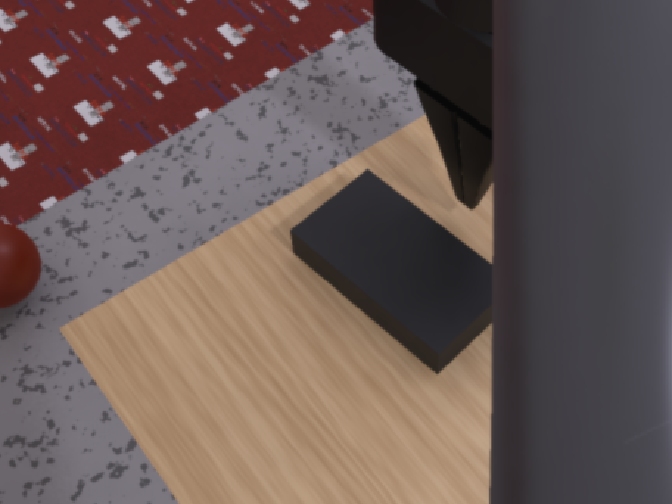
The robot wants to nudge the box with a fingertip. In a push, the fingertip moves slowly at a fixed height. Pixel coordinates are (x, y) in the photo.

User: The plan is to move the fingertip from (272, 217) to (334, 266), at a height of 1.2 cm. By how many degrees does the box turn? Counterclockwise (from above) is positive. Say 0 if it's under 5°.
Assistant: 13
